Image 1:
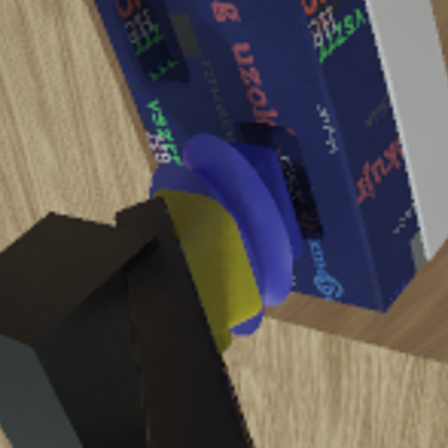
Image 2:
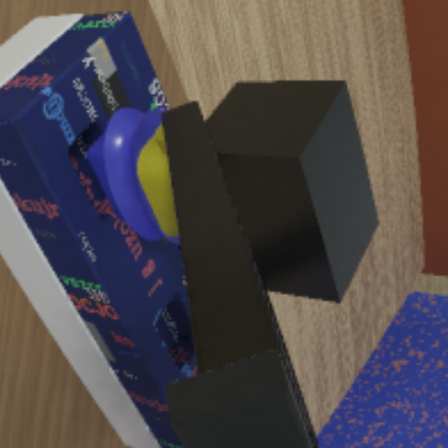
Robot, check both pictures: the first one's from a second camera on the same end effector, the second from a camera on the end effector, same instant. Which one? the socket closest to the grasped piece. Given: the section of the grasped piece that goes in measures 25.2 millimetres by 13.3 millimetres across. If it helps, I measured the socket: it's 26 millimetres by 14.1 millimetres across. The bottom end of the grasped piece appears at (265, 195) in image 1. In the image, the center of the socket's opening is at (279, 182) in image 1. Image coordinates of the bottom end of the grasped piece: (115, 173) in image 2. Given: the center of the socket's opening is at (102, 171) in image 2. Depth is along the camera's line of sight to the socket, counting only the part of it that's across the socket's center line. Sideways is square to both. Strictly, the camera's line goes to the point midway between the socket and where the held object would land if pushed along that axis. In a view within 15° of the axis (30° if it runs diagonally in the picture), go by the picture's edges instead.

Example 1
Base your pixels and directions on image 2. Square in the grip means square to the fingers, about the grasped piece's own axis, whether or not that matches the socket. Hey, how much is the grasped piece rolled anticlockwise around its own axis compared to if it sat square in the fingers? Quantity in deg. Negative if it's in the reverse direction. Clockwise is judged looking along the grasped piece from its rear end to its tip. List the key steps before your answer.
Across its tip, its midline runs from (98, 138) to (130, 206)
Square in the fingers, that would run from (98, 138) to (130, 206)
So it's rolled about 0°
So: 0
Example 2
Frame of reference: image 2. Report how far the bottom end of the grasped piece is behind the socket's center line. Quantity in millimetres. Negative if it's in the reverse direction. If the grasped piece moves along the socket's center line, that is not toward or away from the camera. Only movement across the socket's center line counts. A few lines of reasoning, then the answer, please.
Image 2: tip at (115, 173), socket at (102, 171)
Image 1: tip at (265, 195), socket at (279, 182)
Let g be the gap along the axis, d the offset away from image 2's camera, and s the offset downward in image 2
s ≈ 0.0 mm
In image 2 it looks 3.7 mm out along the axis: 0.74 g + 0.67 d = 3.7
In image 1 it looks 0.0 mm across the axis (down is positive): -0.99 d - 0.14 s = 0.0
Solving: g = 5.0 mm, d = 0.0 mm
So: 0.0
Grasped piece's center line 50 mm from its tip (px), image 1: (101, 354)
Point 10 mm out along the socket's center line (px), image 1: (251, 209)
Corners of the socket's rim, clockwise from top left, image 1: (235, 124), (290, 130), (322, 238), (269, 228)
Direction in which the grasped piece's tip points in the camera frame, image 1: [0.69, -0.55, 0.47]
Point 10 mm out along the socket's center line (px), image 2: (129, 174)
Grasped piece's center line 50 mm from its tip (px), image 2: (274, 188)
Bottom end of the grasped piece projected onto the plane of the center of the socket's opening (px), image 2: (102, 171)
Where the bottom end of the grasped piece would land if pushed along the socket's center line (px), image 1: (279, 182)
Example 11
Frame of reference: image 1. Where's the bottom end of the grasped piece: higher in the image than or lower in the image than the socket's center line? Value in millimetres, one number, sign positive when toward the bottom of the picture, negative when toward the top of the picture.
0.0
